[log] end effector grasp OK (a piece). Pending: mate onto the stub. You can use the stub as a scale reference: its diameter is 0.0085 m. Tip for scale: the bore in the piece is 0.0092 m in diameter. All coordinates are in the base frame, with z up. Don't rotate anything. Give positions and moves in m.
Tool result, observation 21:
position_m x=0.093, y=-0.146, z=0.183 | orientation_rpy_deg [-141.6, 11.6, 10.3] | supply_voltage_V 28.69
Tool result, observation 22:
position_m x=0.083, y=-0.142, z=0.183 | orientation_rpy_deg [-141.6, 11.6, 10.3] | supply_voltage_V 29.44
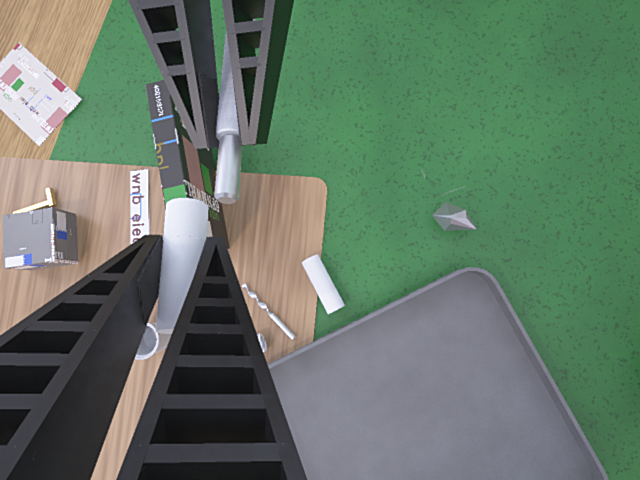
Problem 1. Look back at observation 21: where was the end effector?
x=0.093, y=-0.146, z=0.183

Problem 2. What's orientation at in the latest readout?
[-141.6, 11.6, 10.3]

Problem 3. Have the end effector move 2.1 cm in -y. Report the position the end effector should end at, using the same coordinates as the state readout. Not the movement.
x=0.083, y=-0.163, z=0.183
